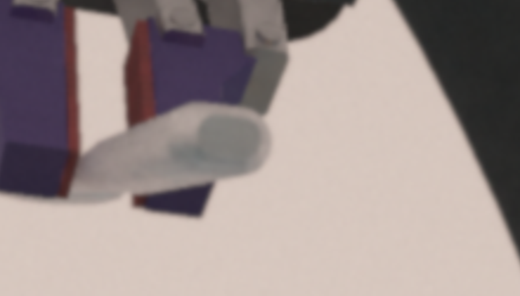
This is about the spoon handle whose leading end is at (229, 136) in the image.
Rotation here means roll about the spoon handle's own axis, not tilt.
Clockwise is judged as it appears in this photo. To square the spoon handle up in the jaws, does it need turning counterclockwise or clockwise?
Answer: Clockwise
